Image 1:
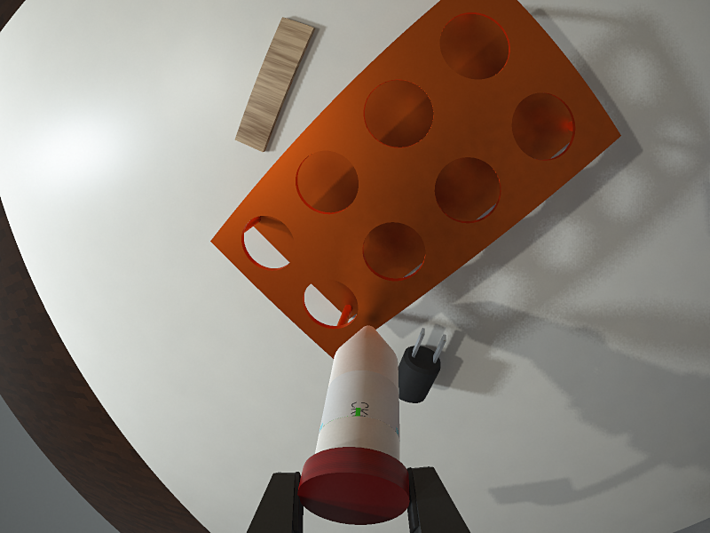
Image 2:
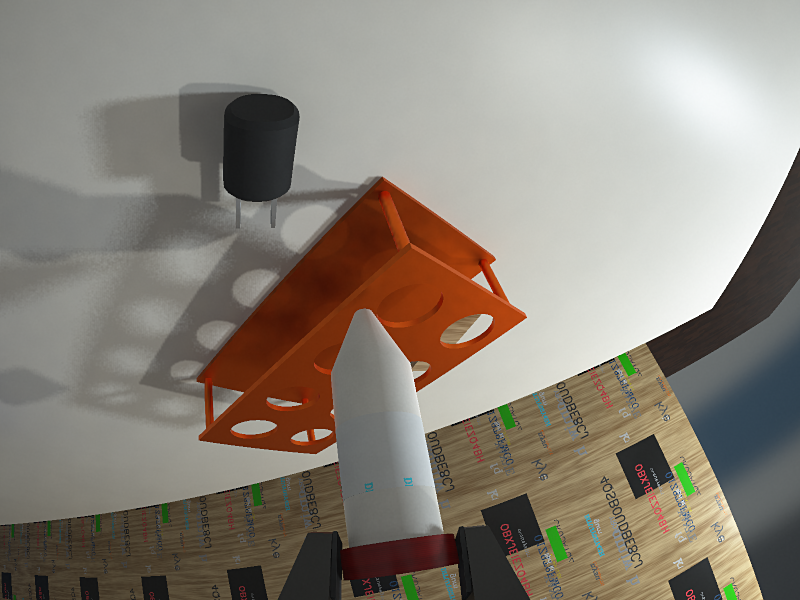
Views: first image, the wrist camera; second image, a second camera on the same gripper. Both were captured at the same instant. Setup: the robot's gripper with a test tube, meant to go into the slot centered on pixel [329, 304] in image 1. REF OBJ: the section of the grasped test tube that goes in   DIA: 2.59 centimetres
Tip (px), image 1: (368,331)
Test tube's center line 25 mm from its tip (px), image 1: (365,366)
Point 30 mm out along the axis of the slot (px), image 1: (311,342)
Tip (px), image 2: (363,314)
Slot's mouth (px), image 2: (410,307)
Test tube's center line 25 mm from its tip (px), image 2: (371,377)
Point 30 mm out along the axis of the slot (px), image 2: (434,374)
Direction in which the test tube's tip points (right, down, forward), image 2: [-0.16, -0.78, 0.60]
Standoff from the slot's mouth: 5.3 mm
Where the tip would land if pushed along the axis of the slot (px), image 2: (360,302)
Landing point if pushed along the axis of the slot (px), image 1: (370,325)
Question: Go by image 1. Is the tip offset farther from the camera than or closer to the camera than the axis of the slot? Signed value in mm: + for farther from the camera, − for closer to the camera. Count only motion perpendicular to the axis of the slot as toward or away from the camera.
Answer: 2.7
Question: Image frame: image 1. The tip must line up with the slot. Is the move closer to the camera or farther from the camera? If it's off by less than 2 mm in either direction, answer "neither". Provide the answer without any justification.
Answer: Closer
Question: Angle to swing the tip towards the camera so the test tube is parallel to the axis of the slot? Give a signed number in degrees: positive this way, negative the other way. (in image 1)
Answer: 2
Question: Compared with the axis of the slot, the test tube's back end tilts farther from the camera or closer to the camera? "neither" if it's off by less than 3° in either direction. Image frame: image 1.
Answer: neither
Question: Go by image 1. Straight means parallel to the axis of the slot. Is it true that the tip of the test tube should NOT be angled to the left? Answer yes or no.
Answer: yes
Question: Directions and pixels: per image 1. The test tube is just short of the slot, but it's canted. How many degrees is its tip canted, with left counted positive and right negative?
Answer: +6°
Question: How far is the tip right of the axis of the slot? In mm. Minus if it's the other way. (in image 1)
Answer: 20.8
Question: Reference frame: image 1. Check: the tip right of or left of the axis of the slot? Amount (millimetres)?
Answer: 20.8 mm right
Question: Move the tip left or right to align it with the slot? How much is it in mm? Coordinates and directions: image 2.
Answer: 17.2 mm right
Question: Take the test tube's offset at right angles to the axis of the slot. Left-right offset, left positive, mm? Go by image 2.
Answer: 17.2 mm
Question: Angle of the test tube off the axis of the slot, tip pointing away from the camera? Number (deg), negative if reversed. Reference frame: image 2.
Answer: 1
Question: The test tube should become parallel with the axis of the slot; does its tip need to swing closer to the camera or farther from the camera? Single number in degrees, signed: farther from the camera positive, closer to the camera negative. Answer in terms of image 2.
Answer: -1
